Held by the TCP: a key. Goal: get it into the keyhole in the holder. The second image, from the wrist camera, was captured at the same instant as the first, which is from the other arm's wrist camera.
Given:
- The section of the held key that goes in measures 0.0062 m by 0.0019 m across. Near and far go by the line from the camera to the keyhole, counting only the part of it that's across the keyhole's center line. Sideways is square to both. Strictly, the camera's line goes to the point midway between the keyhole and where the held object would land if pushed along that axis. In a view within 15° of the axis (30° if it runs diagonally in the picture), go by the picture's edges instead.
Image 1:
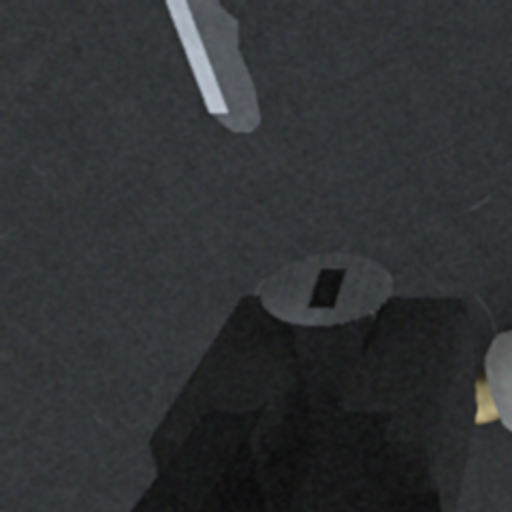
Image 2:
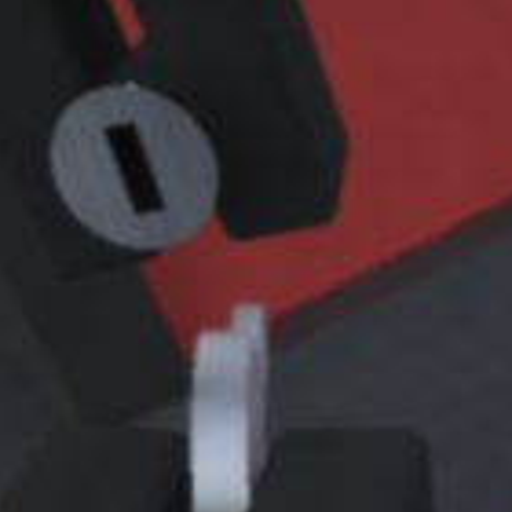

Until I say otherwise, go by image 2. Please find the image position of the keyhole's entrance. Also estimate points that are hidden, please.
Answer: (135, 169)
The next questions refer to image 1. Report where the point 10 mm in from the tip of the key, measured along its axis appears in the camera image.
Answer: (208, 22)
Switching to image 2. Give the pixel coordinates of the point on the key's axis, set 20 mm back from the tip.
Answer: (242, 438)
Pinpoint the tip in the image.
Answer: (253, 333)
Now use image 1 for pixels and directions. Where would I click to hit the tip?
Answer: (247, 127)
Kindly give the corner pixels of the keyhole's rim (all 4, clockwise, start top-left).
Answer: (320, 269), (346, 269), (334, 309), (306, 308)
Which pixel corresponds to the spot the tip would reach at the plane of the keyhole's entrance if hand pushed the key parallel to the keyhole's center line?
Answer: (269, 230)
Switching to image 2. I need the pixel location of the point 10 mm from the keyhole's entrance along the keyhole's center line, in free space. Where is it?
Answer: (104, 212)
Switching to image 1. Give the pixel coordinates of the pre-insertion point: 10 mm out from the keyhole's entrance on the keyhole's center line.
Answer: (309, 192)
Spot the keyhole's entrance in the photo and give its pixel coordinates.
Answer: (327, 288)
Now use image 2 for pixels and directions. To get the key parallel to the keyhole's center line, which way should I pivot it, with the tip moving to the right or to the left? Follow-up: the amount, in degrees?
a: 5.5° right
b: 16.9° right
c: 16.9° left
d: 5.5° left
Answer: a
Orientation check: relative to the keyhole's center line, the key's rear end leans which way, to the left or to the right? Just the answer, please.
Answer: Right
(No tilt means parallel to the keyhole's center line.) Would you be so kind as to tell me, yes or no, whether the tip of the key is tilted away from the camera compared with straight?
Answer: Yes
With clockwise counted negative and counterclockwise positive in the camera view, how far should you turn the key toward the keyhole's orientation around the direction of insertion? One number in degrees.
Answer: +15.8°
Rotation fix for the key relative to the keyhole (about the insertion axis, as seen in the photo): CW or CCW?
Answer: CCW
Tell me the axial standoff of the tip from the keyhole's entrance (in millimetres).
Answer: 11
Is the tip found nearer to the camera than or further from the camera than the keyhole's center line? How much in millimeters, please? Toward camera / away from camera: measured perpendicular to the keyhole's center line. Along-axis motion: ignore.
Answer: 2 mm further
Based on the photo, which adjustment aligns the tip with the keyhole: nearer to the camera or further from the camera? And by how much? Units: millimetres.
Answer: 2 mm nearer
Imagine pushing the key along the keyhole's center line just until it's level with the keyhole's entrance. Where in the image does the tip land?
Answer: (277, 280)
